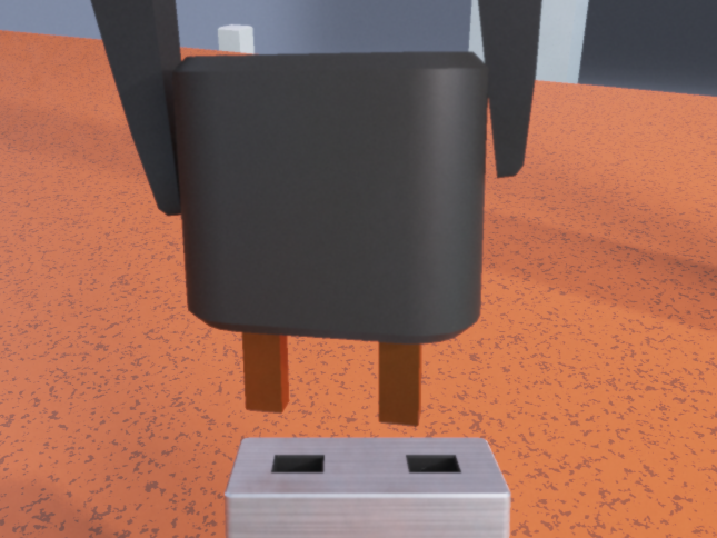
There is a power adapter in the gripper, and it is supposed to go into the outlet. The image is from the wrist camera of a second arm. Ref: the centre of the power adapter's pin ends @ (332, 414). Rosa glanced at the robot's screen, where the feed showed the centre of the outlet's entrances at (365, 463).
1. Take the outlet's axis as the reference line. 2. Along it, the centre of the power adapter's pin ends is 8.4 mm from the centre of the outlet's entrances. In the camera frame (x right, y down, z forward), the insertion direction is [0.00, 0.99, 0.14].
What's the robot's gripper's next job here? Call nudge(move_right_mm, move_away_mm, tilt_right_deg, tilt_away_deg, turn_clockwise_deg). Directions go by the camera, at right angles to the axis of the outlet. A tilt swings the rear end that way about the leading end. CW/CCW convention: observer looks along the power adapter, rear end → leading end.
nudge(5.4, -0.1, 1, 4, -12)

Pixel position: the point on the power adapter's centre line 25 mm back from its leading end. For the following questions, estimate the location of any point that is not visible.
(329, 266)

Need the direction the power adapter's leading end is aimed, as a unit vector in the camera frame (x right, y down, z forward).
[0.01, 0.98, 0.22]

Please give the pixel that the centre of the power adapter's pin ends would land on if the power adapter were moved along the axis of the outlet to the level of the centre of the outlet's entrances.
(332, 462)

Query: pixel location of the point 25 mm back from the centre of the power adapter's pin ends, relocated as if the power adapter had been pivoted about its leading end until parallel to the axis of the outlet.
(332, 263)

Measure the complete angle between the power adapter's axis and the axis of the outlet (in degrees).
4°
